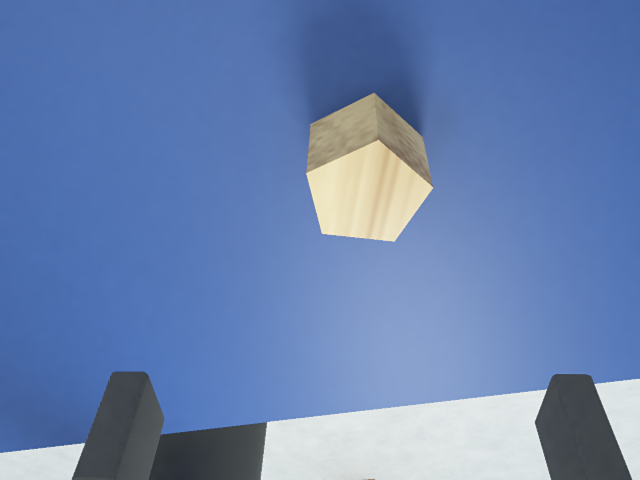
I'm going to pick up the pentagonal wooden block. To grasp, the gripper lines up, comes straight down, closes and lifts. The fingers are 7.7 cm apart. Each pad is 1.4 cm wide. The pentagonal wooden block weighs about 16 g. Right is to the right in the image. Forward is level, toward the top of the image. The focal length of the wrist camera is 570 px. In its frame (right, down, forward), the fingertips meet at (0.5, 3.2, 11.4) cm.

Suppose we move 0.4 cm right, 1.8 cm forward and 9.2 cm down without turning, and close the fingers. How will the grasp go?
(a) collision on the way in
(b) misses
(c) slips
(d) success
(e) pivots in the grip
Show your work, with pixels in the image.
Open fingertips: (233, 104) and (488, 100)
Their height above the table: 1.0 cm
Way in: clear.
The fingers overlap it by 1.9 cm from their tips.
They meet a corner or a slope.
That's too steep for friction to hold.
Answer: c

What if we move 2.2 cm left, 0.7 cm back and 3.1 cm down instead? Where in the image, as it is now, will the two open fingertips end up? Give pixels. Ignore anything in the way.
(106, 306) and (411, 306)

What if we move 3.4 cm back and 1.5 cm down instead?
(196, 422) and (492, 425)
